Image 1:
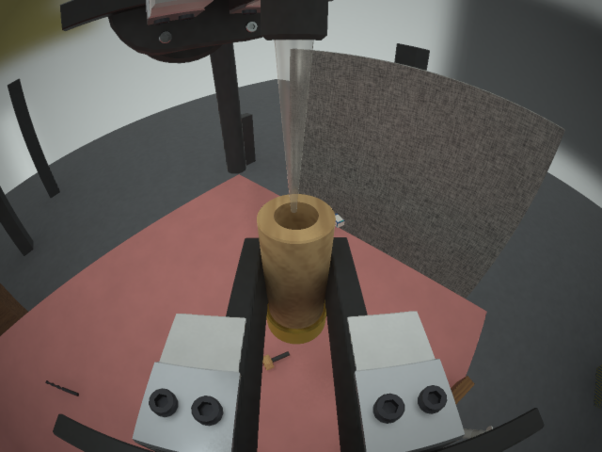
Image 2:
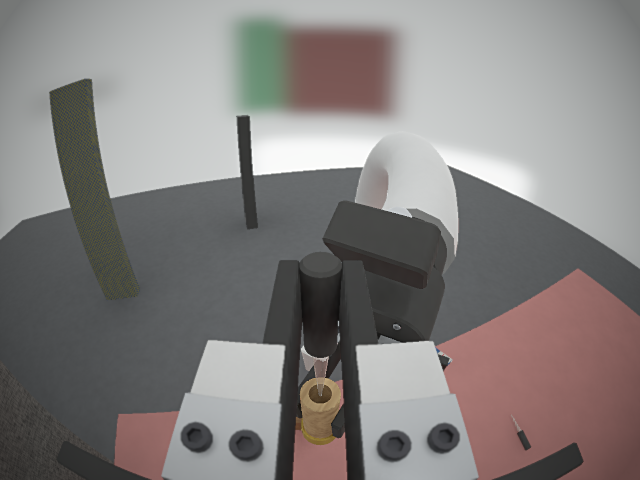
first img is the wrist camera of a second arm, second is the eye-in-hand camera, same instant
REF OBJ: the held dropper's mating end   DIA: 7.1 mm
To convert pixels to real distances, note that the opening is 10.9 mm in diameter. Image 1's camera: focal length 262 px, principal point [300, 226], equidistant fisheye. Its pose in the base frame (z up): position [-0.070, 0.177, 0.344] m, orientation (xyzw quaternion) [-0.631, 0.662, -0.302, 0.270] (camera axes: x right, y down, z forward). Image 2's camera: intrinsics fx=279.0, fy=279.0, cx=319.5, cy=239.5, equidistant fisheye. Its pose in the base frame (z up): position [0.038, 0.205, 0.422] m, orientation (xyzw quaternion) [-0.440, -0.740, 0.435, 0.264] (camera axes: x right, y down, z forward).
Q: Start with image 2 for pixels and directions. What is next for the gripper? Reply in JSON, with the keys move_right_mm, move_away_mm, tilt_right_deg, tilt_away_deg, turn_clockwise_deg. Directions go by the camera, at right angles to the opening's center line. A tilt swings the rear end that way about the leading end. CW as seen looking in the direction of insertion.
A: {"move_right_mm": 0.0, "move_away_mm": 1.1, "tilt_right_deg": 0, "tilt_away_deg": 0, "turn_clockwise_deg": 0}

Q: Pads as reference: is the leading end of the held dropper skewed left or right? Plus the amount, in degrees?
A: 0 degrees
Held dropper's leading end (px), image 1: [293, 211]
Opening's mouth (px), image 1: [296, 214]
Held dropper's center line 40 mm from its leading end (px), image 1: [294, 32]
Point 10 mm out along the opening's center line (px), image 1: [296, 178]
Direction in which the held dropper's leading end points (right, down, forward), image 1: [-0.01, 0.76, 0.65]
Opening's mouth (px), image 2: [320, 393]
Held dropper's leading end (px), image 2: [320, 395]
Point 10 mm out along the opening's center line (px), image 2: [320, 383]
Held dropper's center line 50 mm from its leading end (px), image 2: [320, 325]
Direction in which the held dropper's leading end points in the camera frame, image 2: [0.00, 0.86, 0.51]
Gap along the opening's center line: 1 mm
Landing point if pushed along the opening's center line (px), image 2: [320, 395]
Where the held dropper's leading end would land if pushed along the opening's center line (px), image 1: [293, 212]
